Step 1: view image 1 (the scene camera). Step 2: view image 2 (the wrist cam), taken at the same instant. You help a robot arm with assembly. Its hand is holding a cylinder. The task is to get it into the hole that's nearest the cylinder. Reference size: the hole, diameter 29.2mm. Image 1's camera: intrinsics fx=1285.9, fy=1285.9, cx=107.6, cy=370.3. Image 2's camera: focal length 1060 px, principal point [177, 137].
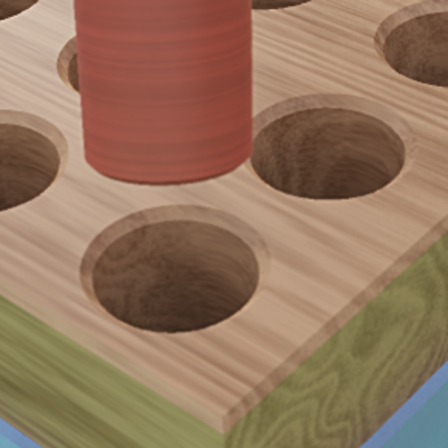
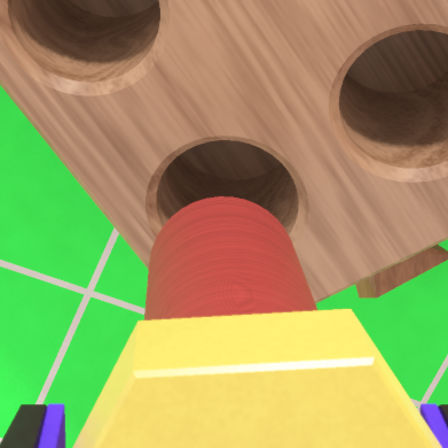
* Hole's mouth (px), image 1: [174, 265]
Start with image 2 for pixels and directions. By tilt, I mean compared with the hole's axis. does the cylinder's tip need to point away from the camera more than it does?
no
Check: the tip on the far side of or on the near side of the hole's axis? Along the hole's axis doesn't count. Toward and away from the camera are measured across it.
Near side
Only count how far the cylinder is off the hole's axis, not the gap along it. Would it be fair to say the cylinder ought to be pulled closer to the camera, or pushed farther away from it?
pushed
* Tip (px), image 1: [168, 158]
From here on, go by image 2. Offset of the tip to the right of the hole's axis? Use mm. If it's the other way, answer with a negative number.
0
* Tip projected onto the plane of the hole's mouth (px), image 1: [175, 261]
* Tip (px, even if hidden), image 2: [222, 266]
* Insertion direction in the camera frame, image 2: [0.09, -0.46, 0.89]
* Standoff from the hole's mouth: 22 mm
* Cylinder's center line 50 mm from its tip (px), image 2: [237, 375]
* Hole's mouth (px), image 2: [226, 208]
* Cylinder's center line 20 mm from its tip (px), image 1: [163, 34]
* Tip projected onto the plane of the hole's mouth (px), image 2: [228, 204]
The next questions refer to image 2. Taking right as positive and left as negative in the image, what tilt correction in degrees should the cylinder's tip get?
4°
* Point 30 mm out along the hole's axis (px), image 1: [165, 122]
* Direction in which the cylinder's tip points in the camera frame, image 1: [0.06, 0.88, 0.48]
